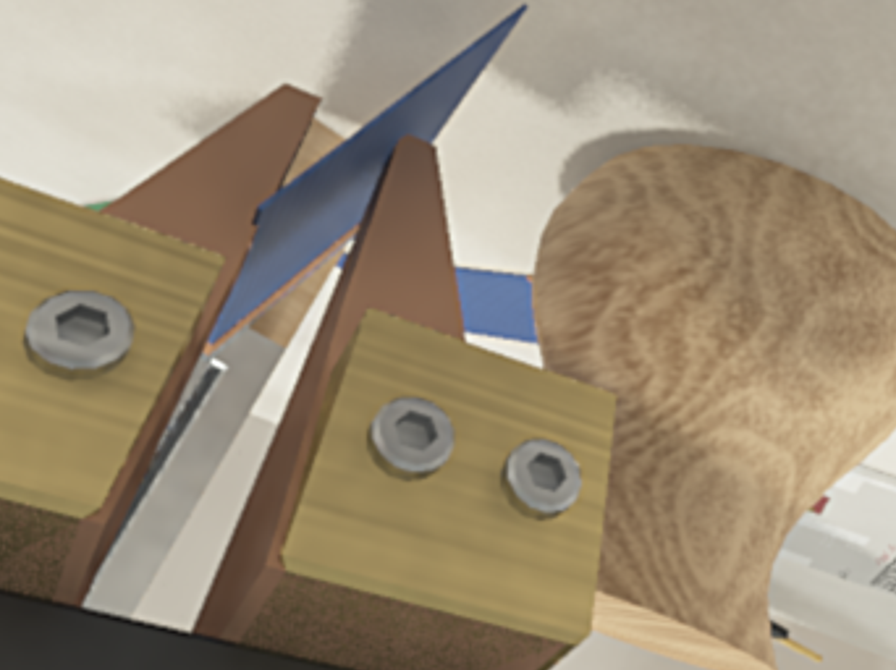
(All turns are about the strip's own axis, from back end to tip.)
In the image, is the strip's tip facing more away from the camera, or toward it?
Away
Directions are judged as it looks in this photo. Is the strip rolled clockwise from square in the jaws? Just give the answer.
Yes
